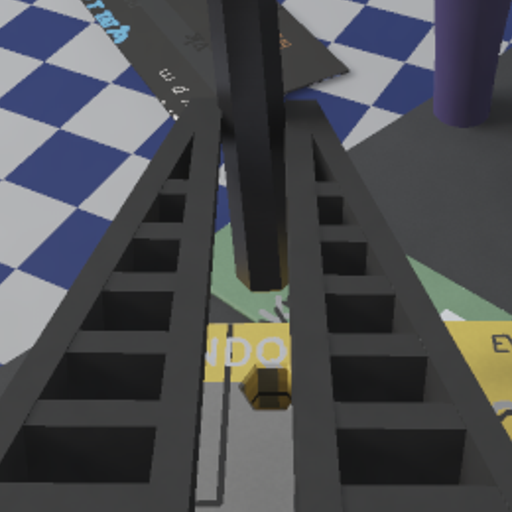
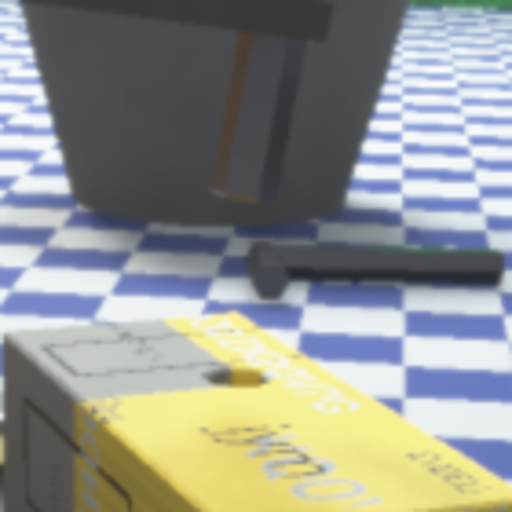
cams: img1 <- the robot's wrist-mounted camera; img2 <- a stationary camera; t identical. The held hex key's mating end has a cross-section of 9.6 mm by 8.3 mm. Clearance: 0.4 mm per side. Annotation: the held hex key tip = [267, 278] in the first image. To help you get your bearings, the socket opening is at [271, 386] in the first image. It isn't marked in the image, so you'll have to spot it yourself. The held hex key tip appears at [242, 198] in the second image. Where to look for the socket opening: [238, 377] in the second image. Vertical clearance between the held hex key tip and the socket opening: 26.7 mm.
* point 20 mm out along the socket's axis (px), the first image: [268, 306]
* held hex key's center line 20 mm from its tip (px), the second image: [269, 57]
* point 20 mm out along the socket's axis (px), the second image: [242, 244]
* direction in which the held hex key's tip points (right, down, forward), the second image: [-0.19, 0.96, 0.23]
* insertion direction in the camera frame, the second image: [-0.04, 0.93, 0.35]
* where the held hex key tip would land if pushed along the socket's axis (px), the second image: [236, 377]
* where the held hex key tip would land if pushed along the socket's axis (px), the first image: [271, 388]
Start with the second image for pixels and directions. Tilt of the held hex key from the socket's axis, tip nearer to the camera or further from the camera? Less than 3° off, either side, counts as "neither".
nearer
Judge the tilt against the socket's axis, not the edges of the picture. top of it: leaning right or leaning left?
right
